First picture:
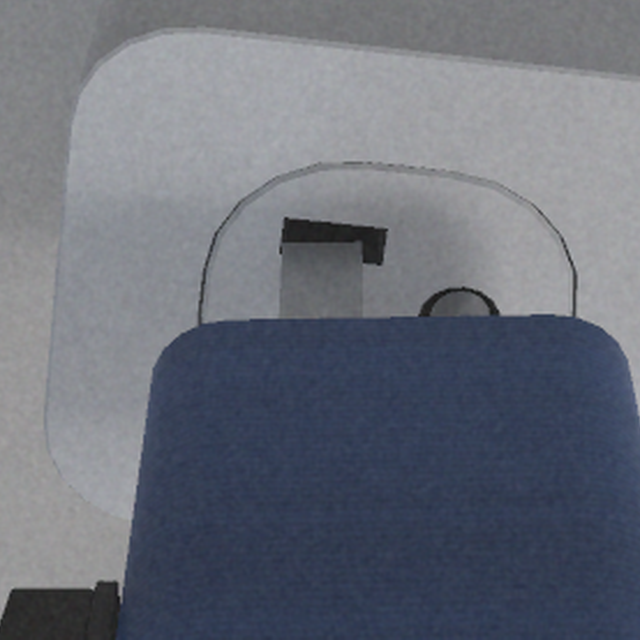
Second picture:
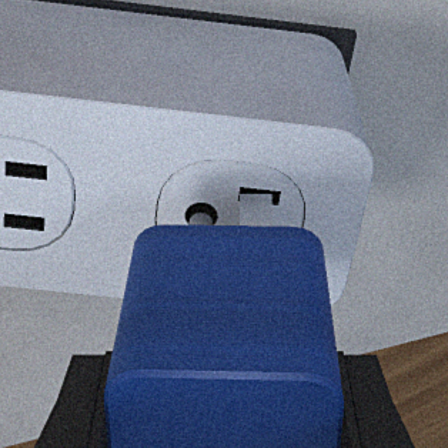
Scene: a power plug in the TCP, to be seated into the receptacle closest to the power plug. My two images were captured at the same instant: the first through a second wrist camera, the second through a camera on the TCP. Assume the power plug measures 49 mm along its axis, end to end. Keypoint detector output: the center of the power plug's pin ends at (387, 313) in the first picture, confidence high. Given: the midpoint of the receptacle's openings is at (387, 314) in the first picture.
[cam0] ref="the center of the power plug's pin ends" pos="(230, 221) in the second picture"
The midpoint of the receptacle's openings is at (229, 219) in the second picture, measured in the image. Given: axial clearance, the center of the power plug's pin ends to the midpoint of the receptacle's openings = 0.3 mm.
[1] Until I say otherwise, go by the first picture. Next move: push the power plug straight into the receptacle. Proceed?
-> No. Roll the power plug 7° clockwise, as seen from its rear end. Then push it straight in.
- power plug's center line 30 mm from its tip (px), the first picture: (396, 591)
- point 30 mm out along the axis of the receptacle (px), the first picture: (386, 590)
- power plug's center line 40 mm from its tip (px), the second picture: (224, 382)
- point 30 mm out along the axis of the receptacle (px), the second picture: (230, 331)
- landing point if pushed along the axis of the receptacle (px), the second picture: (230, 220)
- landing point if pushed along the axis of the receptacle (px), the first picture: (387, 311)
